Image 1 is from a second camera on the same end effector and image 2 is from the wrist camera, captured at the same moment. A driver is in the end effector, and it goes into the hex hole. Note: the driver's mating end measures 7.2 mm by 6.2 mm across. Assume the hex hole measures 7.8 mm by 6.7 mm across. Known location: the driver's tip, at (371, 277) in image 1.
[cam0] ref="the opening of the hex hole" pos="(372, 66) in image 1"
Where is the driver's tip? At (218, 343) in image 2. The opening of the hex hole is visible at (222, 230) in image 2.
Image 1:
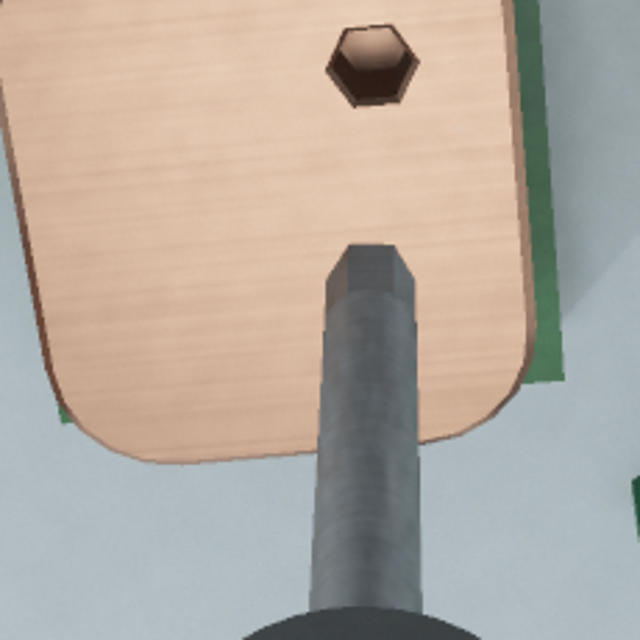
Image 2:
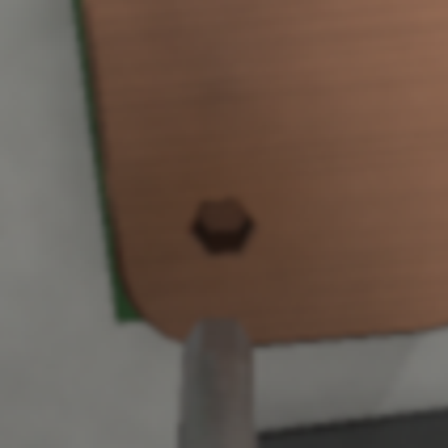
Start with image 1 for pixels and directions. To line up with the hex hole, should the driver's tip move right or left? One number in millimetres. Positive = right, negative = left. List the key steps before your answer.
Leading end at (371, 277), hex hole at (372, 66)
Gap along the axis ≈ 41.2 mm
Pushed straight in, it lands at (374, 102)
Its miss has a component of 2.8 px right
Scale that way ≈ 10.56 px/mm
Offset = 2.8 / 10.56 = 0.3 mm
Answer: -0.3

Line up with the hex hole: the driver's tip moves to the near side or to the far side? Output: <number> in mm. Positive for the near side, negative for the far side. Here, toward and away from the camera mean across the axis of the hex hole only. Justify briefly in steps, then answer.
Image 1: leading end at (371, 277), hex hole at (372, 66)
Image 2: leading end at (218, 343), hex hole at (222, 230)
Let g be the gap along the axis, d the offset away from image 1's camera, and s the offset to the right in image 1
s ≈ 0.3 mm
In image 1 it looks 16.7 mm out along the axis: 0.32 g + 0.95 d = 16.7
In image 2 it looks 11.7 mm out along the axis: 0.36 g - 0.93 d - 0.01 s = 11.7
Solving: g = 41.7 mm, d = 3.5 mm
Answer: 3.5

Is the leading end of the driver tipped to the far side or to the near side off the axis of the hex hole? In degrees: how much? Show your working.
If it were straight, the driver would be seen about 24° from end-on
It's seen about 25° from end-on
Its rear end leans 25 - 24 = 1° to the far side, so its leading end points to the near side
Answer: 1° to the near side

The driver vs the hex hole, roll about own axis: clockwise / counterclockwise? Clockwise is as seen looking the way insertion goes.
Clockwise
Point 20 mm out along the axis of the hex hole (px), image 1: (370, 141)
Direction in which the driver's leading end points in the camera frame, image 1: [0.01, -0.51, 0.86]
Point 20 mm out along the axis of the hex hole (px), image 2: (221, 294)
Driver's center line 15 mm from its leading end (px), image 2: (216, 405)
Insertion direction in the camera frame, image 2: [0.01, -0.49, 0.87]
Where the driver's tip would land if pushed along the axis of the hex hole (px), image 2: (220, 203)

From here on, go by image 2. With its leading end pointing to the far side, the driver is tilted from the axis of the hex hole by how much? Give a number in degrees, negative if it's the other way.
1
